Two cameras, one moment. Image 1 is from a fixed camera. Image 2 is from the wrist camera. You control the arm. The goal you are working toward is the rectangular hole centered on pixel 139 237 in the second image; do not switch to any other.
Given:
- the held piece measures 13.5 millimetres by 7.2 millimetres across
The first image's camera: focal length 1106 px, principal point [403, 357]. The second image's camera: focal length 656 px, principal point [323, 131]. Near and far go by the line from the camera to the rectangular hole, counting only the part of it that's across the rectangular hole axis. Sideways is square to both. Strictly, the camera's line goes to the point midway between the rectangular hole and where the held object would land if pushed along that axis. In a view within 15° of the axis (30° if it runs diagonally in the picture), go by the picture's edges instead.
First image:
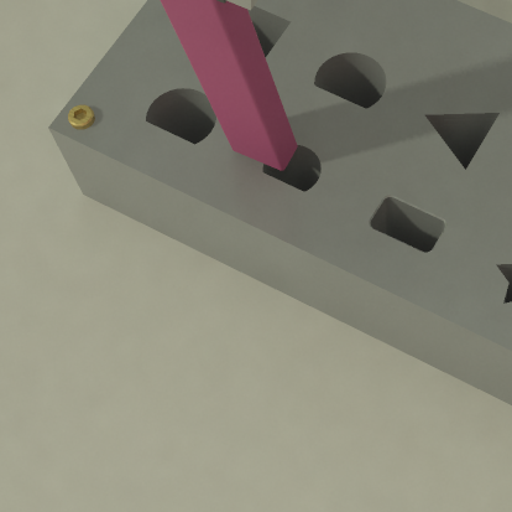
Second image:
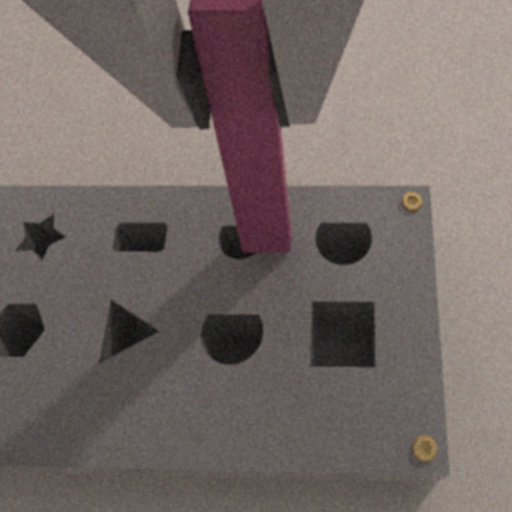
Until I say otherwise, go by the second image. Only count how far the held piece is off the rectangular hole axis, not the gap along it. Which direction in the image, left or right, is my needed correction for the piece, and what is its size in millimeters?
Left, 30.2 mm

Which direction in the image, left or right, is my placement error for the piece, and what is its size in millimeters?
Right, 30.2 mm

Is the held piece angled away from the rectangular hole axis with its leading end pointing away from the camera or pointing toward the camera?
Toward

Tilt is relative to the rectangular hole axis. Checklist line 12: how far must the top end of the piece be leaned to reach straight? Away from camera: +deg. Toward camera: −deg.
-4°

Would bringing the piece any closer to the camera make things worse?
Yes
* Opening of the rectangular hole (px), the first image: [407, 223]
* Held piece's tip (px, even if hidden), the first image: [265, 148]
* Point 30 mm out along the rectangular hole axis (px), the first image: [407, 144]
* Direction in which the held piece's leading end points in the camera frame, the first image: [0.09, 0.31, 0.95]
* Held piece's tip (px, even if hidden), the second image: [267, 241]
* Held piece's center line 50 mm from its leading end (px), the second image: [249, 133]
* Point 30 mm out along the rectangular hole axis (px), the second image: [104, 191]
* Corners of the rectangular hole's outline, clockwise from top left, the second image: [116, 222], [167, 222], [163, 251], [111, 251]
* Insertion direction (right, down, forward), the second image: [0.04, 0.51, 0.86]
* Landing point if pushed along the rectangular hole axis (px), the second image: [267, 242]
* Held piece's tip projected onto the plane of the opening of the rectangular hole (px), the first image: [265, 150]
